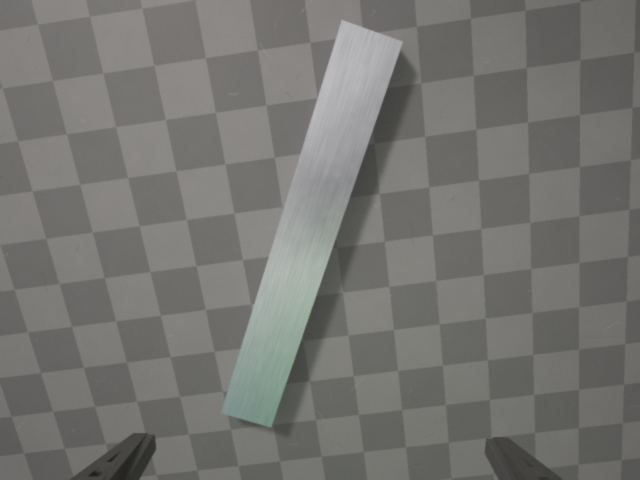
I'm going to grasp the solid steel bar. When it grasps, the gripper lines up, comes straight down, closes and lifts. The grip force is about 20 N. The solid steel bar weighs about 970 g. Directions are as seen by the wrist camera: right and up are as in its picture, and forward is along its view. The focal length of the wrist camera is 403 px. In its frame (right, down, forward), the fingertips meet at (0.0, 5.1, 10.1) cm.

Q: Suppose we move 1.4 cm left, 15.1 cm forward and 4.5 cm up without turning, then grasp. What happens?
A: The fingers miss it, and close on air.

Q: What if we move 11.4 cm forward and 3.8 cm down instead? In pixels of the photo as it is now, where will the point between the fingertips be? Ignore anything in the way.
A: (320, 405)

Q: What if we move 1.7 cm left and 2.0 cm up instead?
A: (251, 361)

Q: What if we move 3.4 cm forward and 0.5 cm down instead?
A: (320, 404)
